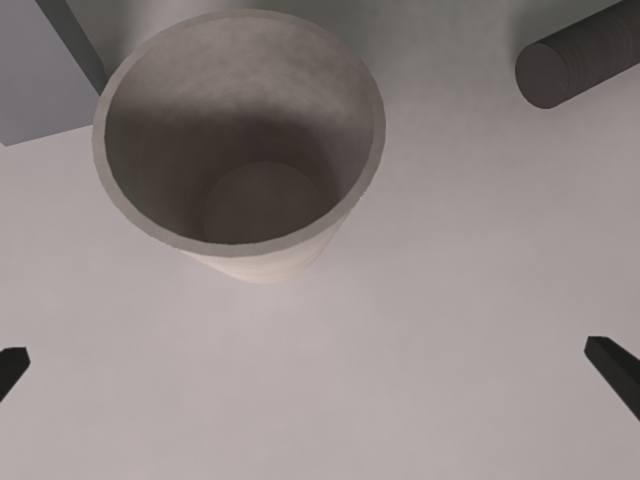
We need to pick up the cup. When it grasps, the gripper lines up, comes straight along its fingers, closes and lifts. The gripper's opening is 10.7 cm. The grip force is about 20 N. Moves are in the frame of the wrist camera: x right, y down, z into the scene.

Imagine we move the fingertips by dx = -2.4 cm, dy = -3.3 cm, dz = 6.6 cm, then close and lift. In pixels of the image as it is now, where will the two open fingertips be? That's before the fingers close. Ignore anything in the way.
(83, 205) and (401, 201)

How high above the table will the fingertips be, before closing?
4.4 cm

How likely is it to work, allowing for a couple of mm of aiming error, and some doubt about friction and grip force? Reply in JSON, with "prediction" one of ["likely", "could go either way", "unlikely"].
{"prediction": "likely"}

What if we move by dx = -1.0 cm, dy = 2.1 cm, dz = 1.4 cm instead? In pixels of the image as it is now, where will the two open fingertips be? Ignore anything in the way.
(21, 433) and (503, 422)
